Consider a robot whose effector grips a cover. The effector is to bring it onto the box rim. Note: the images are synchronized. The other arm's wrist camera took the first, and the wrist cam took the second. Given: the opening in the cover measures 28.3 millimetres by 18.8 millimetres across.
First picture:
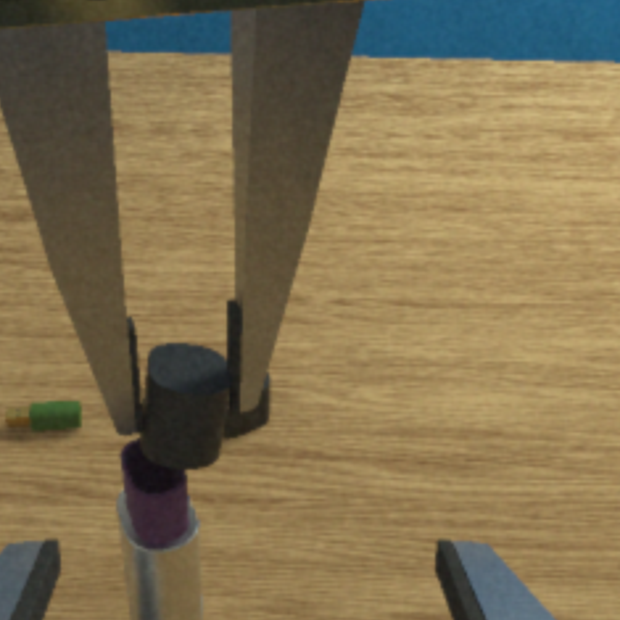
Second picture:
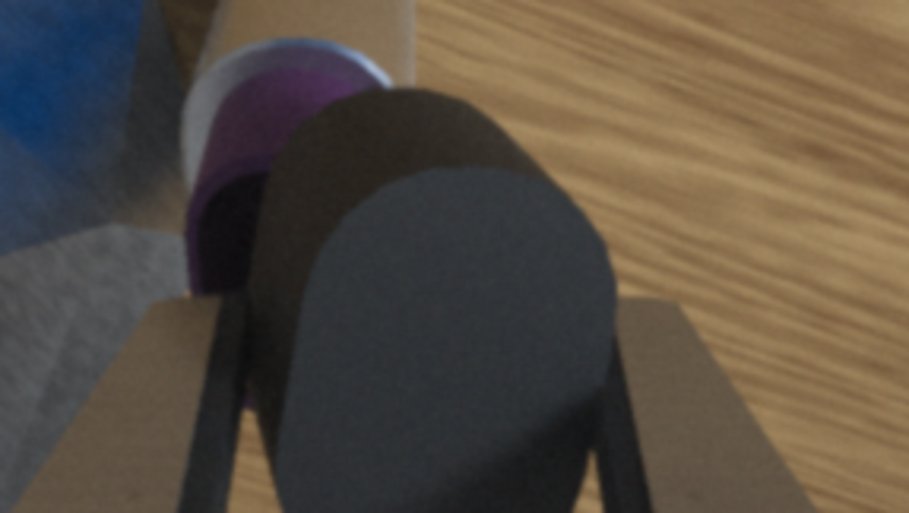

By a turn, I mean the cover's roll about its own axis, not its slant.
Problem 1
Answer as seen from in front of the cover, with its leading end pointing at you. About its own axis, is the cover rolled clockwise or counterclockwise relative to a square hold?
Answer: Counterclockwise
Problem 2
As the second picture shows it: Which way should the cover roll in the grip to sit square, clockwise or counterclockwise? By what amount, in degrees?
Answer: 10 degrees counterclockwise
